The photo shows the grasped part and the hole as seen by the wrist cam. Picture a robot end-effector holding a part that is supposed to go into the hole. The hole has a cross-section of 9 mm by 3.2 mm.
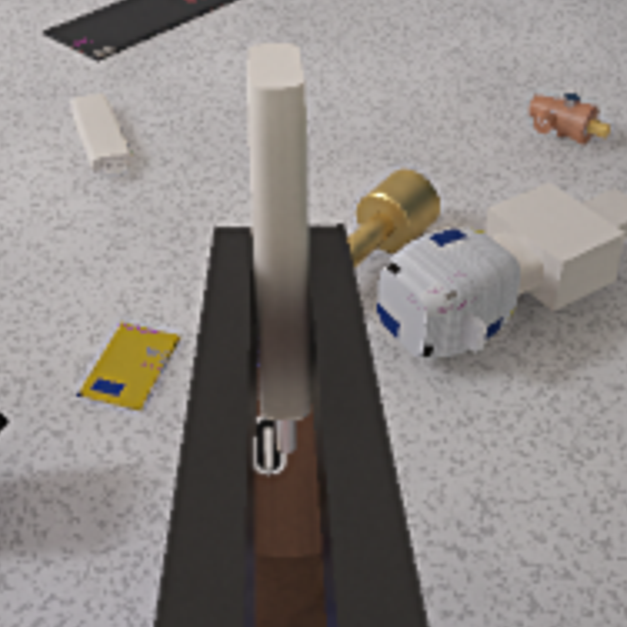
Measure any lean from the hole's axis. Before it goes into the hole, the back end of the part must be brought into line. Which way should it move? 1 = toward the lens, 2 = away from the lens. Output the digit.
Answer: 1
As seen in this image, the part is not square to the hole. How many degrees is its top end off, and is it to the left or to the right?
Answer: 3 degrees, to the left
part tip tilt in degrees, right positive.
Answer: 3
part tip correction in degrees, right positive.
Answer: -3
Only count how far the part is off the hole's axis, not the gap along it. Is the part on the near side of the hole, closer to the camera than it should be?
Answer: Yes
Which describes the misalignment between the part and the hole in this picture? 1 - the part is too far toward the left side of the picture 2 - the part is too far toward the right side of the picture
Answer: 2
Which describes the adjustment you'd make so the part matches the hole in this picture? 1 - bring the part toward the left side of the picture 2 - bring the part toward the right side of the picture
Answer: 1
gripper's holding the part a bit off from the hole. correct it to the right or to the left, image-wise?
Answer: to the left
